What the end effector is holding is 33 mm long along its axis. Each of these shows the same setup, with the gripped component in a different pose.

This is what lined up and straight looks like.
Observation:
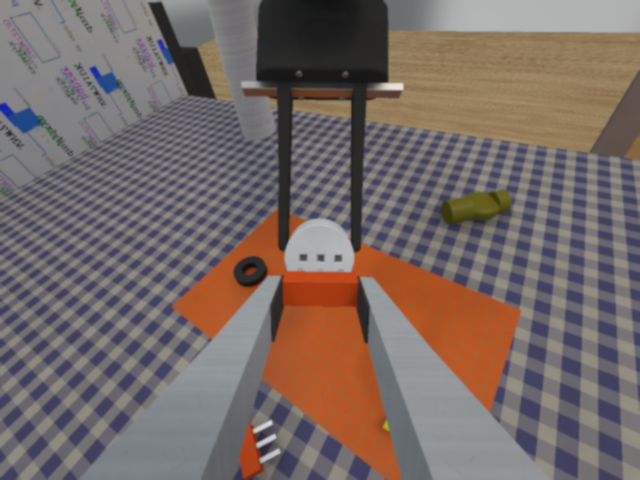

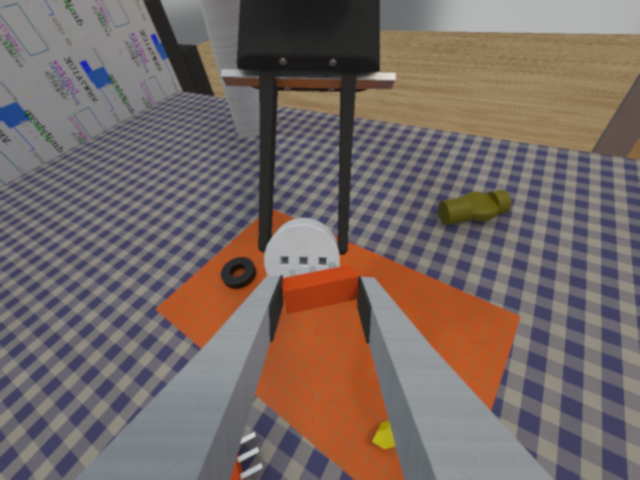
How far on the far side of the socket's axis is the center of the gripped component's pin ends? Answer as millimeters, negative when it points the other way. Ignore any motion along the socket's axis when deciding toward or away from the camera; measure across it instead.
+1

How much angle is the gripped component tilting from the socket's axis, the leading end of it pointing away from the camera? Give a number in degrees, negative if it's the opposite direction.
-2

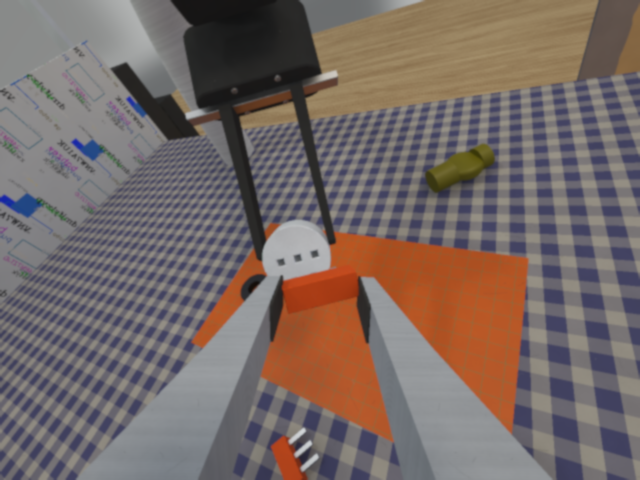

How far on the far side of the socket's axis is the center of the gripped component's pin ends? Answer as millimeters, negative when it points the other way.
0

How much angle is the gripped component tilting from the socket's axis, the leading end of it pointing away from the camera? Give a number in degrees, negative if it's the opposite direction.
+6
